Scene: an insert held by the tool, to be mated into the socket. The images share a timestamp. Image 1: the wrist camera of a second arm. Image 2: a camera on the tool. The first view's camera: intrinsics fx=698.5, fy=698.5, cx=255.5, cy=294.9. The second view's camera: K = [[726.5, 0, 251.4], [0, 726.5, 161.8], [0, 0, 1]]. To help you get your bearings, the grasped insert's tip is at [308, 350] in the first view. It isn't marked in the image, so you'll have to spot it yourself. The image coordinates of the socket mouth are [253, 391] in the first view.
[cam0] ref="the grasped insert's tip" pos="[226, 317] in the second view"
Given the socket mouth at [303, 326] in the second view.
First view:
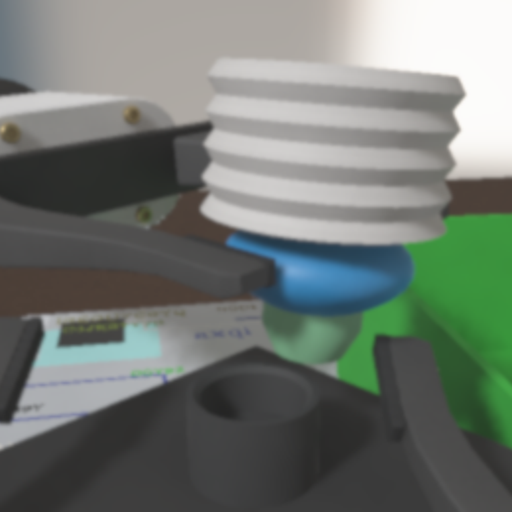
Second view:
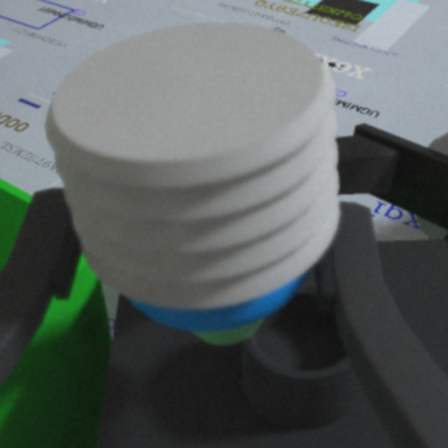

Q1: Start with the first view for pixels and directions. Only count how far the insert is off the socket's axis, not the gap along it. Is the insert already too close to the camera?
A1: No
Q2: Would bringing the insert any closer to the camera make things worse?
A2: No
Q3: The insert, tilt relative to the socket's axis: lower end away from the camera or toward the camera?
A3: Toward
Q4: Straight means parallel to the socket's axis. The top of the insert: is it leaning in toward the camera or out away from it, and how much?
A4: Out away from the camera, 3 degrees
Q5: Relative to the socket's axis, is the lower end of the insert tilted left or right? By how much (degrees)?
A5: 4 degrees left
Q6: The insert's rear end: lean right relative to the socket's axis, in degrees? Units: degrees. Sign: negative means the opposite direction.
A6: 4
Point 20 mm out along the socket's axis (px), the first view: [251, 278]
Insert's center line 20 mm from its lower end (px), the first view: [319, 241]
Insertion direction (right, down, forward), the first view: [0.01, 0.94, 0.34]
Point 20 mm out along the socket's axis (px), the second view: [308, 246]
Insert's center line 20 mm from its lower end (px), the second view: [212, 233]
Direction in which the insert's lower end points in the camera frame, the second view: [0.09, 0.81, 0.58]
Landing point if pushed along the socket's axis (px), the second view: [227, 328]
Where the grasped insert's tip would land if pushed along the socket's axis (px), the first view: [308, 365]
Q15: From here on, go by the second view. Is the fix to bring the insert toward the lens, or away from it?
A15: Away from the lens, 1 mm.
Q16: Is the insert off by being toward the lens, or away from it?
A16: Toward the lens, 1 mm.
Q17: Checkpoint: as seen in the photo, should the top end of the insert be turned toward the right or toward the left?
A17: right
